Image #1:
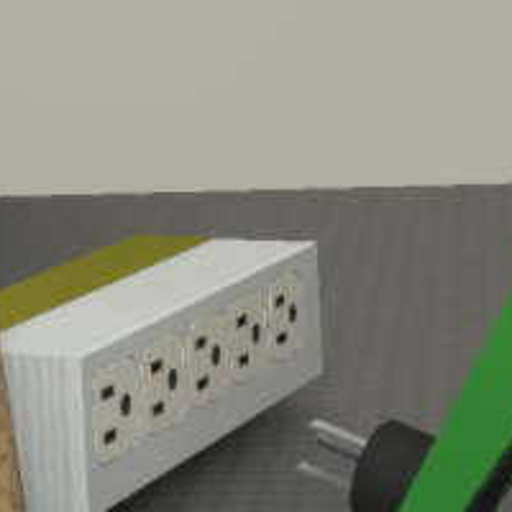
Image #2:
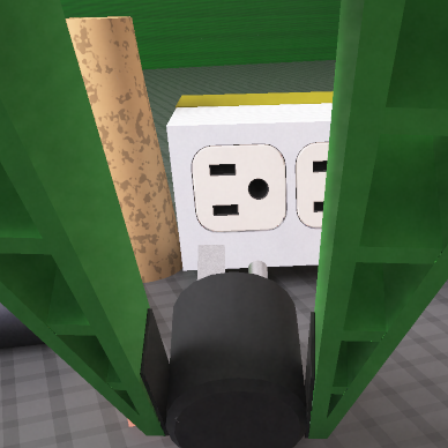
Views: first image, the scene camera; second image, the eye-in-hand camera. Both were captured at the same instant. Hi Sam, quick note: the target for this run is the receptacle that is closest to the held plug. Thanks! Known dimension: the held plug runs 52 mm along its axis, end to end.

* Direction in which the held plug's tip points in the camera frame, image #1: [-0.87, -0.29, 0.41]
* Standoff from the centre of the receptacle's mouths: 60 mm

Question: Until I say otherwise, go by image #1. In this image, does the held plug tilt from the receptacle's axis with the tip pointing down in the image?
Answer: No

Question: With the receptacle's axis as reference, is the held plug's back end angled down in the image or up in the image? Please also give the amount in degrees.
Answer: Down, 18.0 degrees

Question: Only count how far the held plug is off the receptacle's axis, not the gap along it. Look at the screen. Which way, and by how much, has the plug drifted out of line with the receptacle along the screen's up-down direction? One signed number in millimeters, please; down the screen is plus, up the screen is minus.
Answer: +5 mm
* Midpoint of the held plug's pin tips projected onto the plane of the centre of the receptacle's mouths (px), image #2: (235, 203)
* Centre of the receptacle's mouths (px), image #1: (116, 410)
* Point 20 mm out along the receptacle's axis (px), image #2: (240, 206)
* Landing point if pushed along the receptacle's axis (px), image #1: (114, 426)
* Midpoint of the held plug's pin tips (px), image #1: (311, 440)
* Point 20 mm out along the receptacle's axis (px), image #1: (180, 414)

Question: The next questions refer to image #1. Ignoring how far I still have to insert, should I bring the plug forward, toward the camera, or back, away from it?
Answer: I should bring it back.

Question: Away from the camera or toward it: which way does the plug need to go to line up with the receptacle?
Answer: away
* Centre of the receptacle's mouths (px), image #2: (240, 189)
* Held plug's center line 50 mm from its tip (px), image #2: (237, 425)

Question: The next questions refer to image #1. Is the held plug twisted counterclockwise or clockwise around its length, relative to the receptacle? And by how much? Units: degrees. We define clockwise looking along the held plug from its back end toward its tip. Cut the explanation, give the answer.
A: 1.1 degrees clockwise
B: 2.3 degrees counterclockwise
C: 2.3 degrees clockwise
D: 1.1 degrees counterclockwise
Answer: C
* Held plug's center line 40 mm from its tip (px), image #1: (445, 498)
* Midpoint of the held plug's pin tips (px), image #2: (233, 267)

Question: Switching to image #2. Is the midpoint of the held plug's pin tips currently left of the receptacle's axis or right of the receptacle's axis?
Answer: Left
